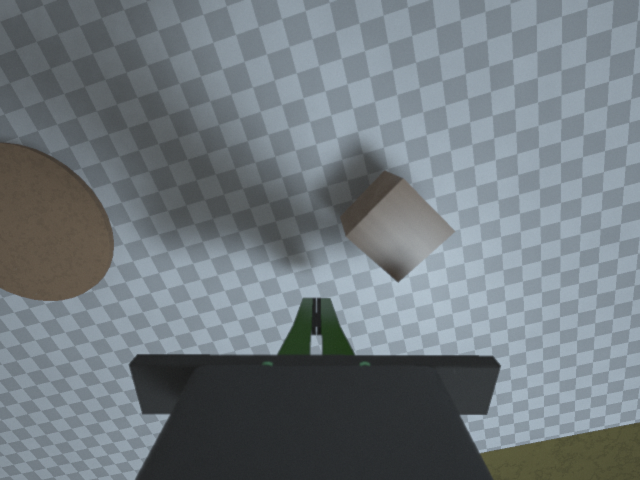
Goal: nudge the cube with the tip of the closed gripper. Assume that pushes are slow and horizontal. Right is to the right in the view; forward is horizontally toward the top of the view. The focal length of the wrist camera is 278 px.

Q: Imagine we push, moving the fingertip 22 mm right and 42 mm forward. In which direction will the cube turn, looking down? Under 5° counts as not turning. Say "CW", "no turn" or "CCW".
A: CW

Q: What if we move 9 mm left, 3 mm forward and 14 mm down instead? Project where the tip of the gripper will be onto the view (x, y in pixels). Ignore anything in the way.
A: (301, 283)

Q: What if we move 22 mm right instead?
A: (354, 300)

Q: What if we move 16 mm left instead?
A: (287, 300)
